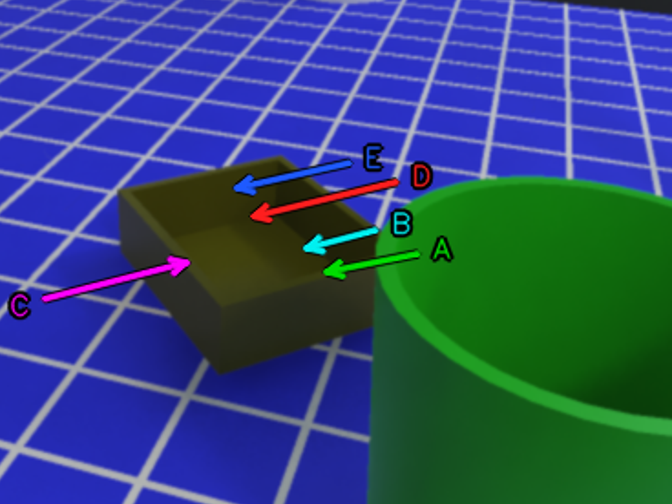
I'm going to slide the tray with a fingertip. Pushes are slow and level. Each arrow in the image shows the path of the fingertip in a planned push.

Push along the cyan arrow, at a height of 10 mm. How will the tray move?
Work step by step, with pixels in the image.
The push goes from (375, 230) to (307, 248).
In the image, it goes mostly left.
The center of mass is at (253, 261).
The push's line passes through the center of mass.
Pushing left, through the center of mass, slides it with almost no turn.
Answer: It slides along with almost no turn.
